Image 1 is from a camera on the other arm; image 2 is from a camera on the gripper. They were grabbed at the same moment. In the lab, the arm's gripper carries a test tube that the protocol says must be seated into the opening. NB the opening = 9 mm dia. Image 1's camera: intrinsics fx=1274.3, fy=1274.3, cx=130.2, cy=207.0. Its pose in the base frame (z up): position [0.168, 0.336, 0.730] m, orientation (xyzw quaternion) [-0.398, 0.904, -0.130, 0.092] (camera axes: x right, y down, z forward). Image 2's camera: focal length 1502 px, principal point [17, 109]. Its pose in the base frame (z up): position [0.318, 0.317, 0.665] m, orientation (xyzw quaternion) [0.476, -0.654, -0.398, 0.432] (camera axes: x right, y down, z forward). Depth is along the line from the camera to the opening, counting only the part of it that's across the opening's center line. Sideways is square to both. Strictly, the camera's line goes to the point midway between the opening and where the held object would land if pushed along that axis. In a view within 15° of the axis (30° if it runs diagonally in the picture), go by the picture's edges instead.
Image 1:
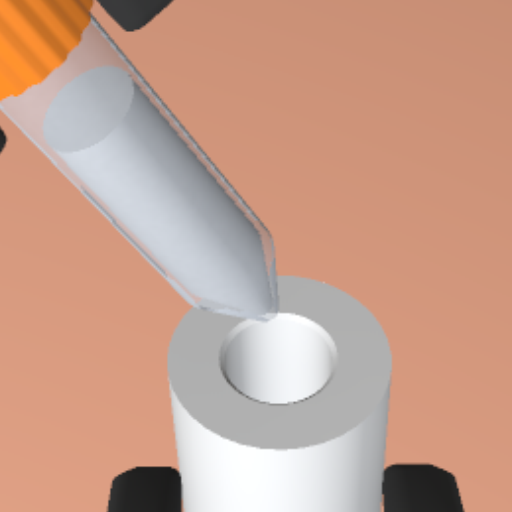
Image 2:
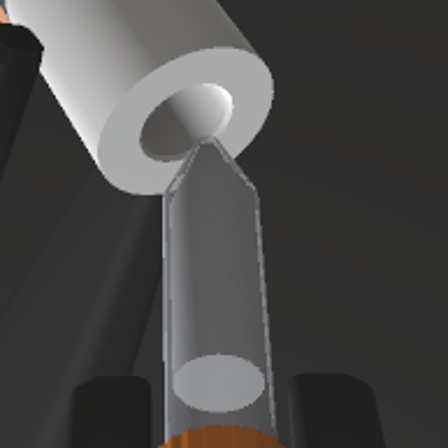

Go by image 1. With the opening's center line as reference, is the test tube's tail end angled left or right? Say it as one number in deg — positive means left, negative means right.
25
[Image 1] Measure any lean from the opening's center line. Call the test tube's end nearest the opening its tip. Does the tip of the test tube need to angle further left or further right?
Further left
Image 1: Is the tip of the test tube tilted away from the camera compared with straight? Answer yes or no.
yes
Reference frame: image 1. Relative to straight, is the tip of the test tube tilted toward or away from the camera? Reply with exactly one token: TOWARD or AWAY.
AWAY
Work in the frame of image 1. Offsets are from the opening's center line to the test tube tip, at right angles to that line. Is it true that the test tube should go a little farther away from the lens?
No
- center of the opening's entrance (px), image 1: [278, 357]
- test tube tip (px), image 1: [267, 310]
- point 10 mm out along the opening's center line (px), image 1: [276, 275]
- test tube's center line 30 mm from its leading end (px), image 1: [70, 89]
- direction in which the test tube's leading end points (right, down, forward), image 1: [0.51, 0.54, 0.67]
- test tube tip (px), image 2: [207, 143]
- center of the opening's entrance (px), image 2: [186, 123]
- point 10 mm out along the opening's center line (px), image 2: [236, 196]
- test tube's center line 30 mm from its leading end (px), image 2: [219, 405]
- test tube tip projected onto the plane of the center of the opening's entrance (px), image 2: [186, 112]
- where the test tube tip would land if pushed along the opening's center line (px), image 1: [268, 345]
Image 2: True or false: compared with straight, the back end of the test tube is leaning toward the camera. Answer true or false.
true
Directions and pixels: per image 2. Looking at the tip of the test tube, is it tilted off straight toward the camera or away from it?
Away
